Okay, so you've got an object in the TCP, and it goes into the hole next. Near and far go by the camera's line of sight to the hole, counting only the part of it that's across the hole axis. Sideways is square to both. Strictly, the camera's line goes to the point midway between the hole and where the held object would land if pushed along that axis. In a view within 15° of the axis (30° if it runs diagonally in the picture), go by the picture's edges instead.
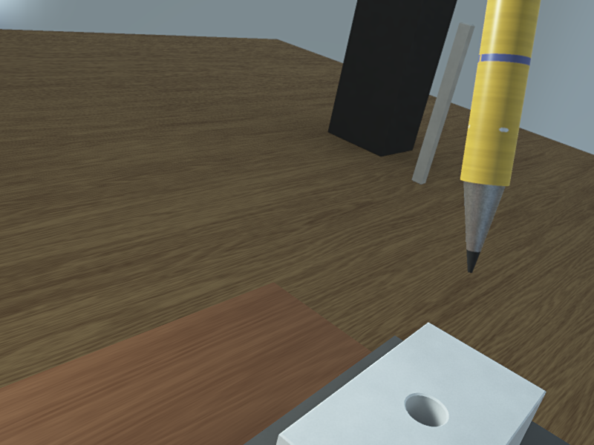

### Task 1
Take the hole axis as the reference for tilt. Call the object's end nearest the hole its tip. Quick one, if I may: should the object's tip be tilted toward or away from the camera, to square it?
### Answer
Away
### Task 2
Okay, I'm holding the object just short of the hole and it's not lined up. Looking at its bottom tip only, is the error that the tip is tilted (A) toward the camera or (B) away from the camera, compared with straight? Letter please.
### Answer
A
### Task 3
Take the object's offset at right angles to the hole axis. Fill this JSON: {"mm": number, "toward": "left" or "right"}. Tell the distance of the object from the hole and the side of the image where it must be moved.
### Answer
{"mm": 3.6, "toward": "right"}
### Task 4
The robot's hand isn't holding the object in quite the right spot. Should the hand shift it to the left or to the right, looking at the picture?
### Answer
It should shift it to the right.
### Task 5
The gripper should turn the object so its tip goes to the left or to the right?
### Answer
So the tip goes to the left.
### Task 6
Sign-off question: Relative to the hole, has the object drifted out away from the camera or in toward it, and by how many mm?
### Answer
In toward the camera, 3.0 mm
